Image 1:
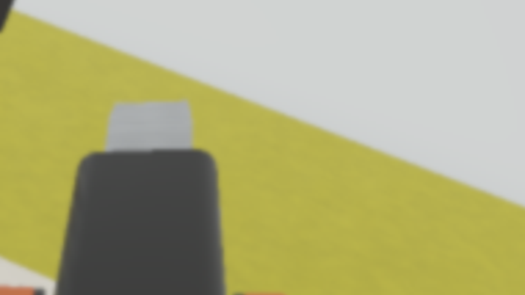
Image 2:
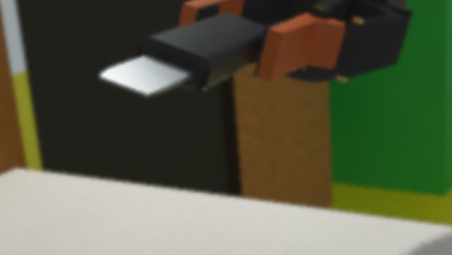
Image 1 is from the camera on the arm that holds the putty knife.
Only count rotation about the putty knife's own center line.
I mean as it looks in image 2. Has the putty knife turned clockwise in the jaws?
yes
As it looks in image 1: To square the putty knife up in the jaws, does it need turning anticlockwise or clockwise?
clockwise
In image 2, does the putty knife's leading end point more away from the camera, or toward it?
toward
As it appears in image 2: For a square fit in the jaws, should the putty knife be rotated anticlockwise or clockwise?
anticlockwise
